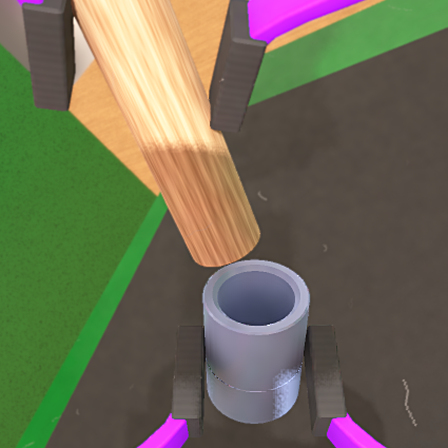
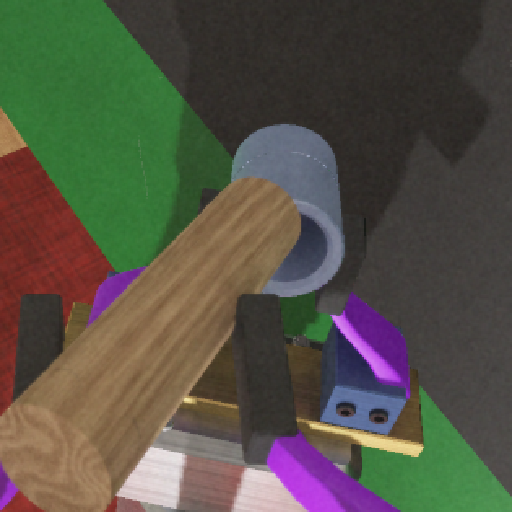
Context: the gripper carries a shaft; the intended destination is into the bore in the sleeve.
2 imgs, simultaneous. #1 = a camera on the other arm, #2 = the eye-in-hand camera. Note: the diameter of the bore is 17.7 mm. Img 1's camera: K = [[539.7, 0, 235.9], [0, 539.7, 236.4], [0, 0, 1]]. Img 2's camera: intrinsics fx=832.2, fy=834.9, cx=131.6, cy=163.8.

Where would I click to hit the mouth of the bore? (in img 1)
[256, 293]

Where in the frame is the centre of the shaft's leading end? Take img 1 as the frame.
[225, 242]

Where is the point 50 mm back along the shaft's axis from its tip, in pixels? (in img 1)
[133, 34]

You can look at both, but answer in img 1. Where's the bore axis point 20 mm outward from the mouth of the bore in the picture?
[259, 222]

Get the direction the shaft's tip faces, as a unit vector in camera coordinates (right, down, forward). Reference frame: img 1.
[0.33, 0.77, 0.54]

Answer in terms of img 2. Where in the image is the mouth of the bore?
[283, 250]

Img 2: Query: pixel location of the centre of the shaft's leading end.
[258, 218]

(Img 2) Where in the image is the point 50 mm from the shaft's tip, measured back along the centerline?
[134, 365]

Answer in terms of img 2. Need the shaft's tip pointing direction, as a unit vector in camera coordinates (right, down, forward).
[0.47, -0.36, 0.80]

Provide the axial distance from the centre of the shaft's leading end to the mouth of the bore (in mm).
6.2 mm

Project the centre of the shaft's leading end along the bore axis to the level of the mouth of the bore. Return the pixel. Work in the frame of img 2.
[259, 200]

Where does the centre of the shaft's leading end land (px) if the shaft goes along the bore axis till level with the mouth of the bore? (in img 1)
[226, 263]

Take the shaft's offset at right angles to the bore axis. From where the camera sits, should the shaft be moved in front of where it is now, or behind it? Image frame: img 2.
behind

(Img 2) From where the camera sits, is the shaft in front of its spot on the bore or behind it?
in front

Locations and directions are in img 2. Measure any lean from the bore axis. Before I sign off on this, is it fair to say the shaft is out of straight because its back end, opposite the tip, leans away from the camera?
No

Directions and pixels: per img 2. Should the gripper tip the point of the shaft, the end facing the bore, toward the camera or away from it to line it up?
Toward the camera

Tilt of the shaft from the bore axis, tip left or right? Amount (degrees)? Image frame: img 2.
Right, 19°

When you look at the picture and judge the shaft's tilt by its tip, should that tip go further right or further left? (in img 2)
The tip should go further left.
